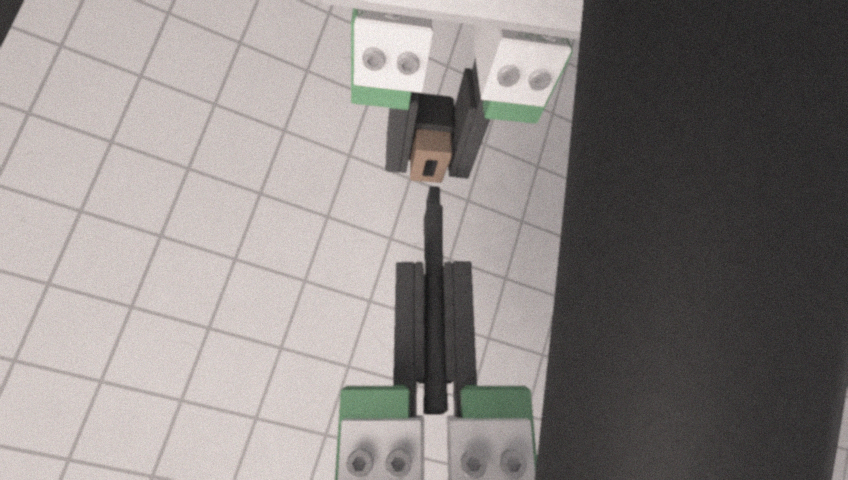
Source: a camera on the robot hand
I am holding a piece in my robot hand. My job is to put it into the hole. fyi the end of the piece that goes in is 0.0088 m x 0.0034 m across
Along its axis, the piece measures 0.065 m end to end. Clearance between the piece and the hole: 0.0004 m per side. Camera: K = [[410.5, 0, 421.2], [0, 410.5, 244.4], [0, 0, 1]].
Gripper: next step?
Swing the piece's rear end 4° away from the viewer, pivoting on its tip. Shift the piece 0.9 mm to the left and 1.0 mm away from the viewer. Then push it straight in.
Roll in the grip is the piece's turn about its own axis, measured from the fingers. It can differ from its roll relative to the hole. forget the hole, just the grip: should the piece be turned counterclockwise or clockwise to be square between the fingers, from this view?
counterclockwise
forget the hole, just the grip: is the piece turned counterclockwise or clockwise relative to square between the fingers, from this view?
clockwise
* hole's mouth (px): (429, 168)
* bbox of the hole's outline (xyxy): [421, 159, 438, 177]
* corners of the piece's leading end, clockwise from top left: (429, 185), (440, 186), (435, 202), (425, 201)
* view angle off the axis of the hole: 54°
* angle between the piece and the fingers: 8°
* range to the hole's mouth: 13.9 cm
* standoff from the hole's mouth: 10.6 mm
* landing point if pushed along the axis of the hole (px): (432, 166)
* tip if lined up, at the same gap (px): (430, 195)
